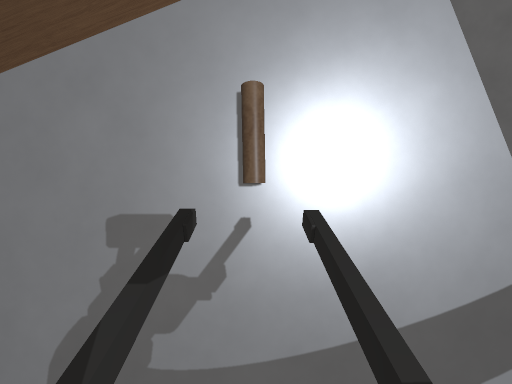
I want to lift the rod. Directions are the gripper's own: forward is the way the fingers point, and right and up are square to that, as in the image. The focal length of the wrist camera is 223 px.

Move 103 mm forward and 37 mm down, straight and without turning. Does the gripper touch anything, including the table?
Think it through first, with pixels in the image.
Path of the gripper's tip: (249, 216) to (249, 204)
Height above the table: 103 mm to -7 mm
After 102 mm, a finger hits the table at (219, 208).
Answer: Yes
